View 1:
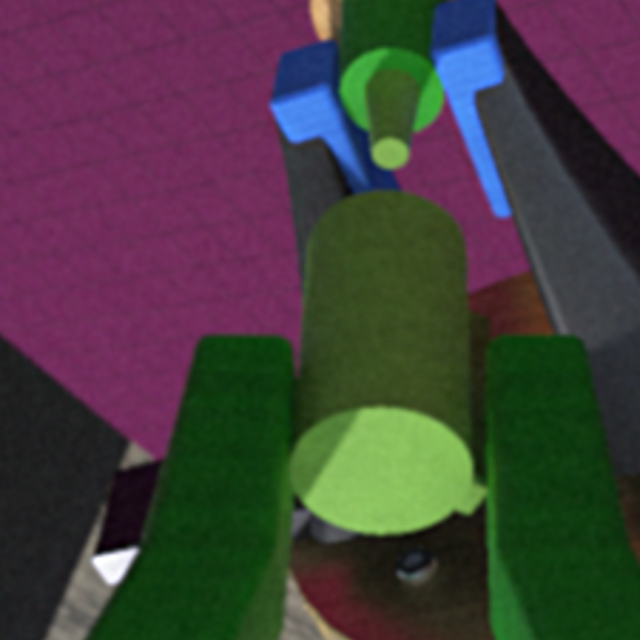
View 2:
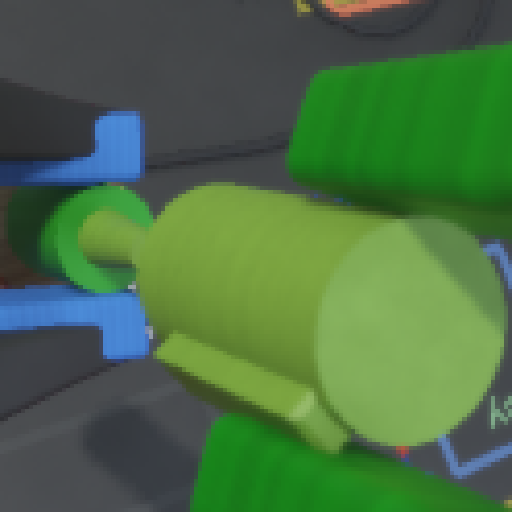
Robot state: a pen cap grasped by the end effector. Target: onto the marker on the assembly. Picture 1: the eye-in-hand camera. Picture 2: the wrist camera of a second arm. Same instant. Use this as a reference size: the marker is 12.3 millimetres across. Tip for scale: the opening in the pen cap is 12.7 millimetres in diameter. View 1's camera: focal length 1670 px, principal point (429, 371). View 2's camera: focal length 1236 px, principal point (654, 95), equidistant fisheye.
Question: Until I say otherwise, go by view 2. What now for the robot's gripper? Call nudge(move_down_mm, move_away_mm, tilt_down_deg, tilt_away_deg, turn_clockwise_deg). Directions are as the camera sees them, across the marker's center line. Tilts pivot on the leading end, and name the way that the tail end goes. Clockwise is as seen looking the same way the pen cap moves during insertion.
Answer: nudge(0.0, 0.1, 0, 0, 0)
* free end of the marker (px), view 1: (390, 153)
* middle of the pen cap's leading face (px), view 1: (387, 251)
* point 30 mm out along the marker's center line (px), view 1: (384, 355)
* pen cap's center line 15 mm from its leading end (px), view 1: (384, 360)
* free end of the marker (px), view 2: (147, 252)
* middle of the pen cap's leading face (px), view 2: (218, 274)
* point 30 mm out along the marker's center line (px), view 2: (306, 300)
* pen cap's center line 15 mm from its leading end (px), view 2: (308, 301)
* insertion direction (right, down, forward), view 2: [-0.73, -0.02, 0.69]
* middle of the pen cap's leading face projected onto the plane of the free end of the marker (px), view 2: (146, 251)
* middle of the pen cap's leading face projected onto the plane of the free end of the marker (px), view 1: (390, 154)
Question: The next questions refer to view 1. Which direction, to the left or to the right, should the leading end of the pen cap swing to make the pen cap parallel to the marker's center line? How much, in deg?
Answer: 0 degrees
